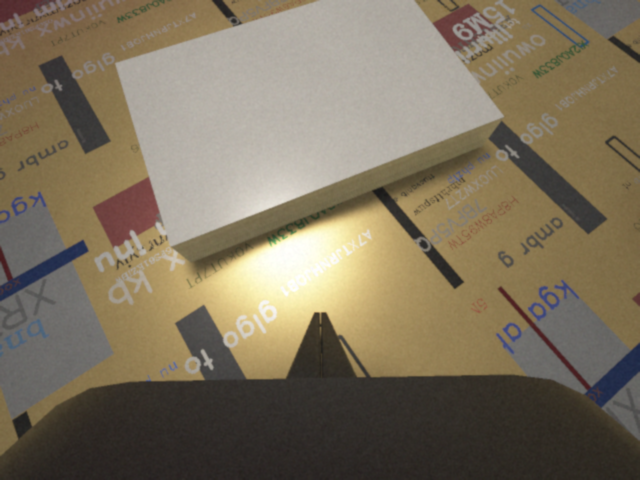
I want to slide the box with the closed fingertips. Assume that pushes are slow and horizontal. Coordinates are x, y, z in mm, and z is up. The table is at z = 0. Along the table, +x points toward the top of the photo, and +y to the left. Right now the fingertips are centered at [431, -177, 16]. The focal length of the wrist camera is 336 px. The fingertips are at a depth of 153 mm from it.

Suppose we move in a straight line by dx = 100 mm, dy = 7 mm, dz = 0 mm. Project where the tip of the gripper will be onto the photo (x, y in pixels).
[307, 136]

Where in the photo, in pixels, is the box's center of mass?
[303, 105]

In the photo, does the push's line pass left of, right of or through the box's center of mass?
Through it

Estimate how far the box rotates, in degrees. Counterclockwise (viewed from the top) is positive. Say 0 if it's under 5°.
0
